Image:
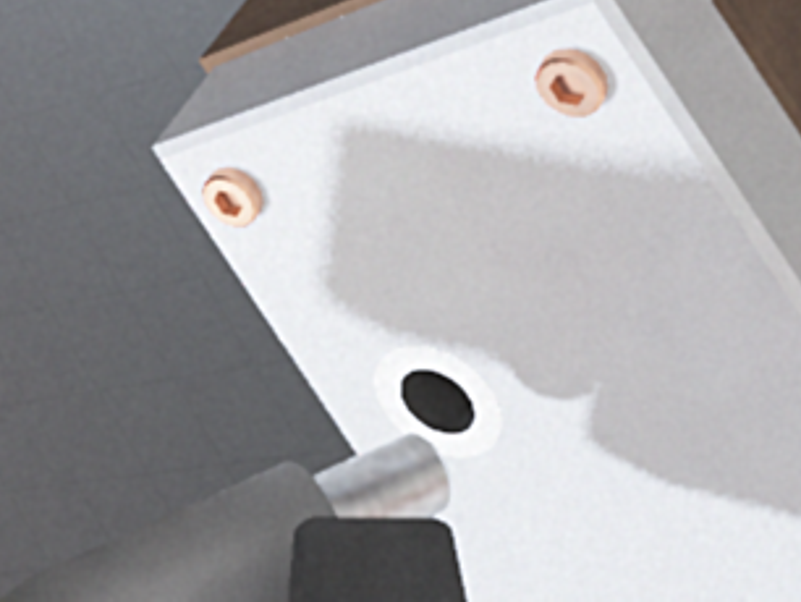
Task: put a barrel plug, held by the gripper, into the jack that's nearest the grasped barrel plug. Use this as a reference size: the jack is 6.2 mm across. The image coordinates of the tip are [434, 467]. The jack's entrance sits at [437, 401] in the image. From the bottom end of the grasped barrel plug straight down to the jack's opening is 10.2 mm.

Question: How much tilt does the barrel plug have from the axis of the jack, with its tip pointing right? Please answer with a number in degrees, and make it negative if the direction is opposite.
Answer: 31
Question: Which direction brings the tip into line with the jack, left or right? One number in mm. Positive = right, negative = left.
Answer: -1.8
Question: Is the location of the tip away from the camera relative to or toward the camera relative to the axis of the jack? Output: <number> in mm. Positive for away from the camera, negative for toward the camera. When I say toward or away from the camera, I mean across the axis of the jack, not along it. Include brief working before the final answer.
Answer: Tip at [434, 467], jack at [437, 401]
Gap along the axis ≈ 10.2 mm
Pushed straight in, it lands at [478, 371]
Its miss has a component of 46.4 px toward the camera
Scale that way ≈ 9.35 px/mm
Offset = 46.4 / 9.35 = 5.0 mm
Answer: -5.0
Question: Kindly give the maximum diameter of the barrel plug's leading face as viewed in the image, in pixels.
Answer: 60
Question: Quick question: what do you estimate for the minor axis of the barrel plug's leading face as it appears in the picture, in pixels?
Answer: 27
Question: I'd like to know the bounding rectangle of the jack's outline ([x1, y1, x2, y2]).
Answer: [398, 367, 476, 435]
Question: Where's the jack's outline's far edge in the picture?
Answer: [425, 426]
